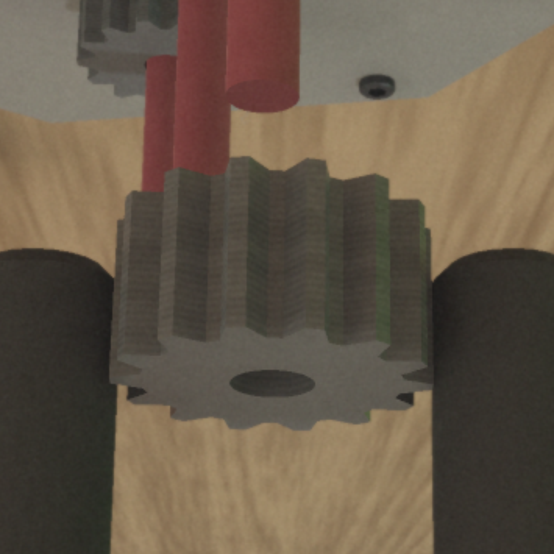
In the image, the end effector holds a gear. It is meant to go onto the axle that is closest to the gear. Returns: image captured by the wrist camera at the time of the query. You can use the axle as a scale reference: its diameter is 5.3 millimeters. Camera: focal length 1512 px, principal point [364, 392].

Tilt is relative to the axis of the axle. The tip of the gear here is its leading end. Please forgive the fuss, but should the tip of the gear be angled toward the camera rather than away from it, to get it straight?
Yes
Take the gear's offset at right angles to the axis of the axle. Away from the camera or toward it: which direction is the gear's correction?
Away from the camera.
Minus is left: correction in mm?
-1.1 mm
